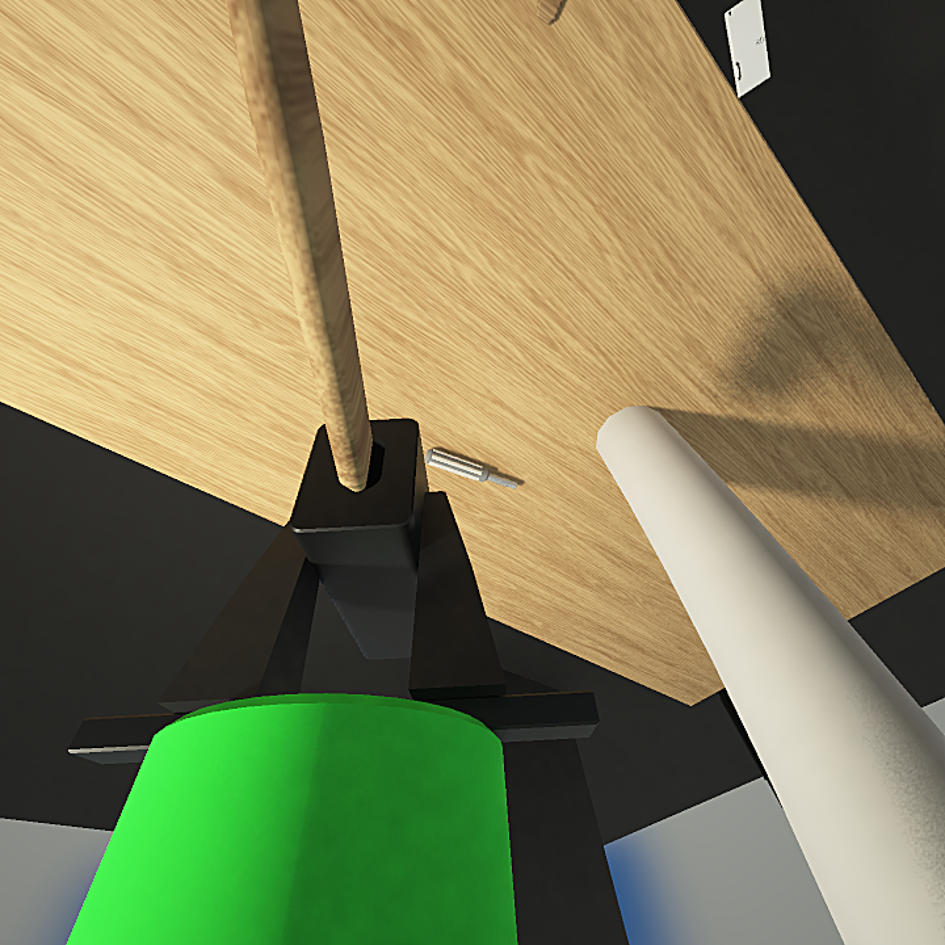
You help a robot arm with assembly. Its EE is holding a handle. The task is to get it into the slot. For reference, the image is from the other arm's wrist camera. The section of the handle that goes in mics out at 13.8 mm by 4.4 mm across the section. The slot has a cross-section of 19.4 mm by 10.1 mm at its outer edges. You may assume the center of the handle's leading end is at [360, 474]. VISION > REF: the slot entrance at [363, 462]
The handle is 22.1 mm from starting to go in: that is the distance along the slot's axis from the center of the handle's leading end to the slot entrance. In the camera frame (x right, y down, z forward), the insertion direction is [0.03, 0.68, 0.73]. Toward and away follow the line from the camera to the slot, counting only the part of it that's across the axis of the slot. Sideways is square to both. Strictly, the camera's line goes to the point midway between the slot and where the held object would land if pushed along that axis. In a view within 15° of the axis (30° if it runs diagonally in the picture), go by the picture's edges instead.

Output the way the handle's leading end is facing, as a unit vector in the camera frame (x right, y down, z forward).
[-0.04, 0.72, 0.69]
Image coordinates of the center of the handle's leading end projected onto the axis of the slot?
[342, 391]
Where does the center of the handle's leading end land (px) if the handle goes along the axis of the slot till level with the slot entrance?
[382, 544]
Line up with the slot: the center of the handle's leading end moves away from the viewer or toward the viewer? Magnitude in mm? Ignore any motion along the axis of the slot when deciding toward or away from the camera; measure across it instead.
Away, 26.4 mm
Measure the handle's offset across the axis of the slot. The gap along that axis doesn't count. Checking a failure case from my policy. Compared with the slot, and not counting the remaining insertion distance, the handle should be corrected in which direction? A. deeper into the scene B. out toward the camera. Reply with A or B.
A
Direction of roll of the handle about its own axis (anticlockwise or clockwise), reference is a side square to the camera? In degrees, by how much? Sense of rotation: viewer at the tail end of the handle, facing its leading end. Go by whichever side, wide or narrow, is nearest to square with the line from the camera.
Clockwise, 14.7 degrees
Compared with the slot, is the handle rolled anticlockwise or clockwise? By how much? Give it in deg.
Anticlockwise, 1.1 degrees
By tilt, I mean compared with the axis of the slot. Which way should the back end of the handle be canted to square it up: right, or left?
It should be canted left.
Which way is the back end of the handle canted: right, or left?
It's canted right.
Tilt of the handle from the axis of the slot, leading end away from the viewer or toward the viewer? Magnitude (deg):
Toward, 1.6 degrees
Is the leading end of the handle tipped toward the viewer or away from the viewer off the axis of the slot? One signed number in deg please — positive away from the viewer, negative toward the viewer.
-1.6
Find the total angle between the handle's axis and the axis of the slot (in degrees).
5.0 degrees
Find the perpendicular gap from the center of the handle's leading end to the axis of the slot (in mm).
26.5 mm
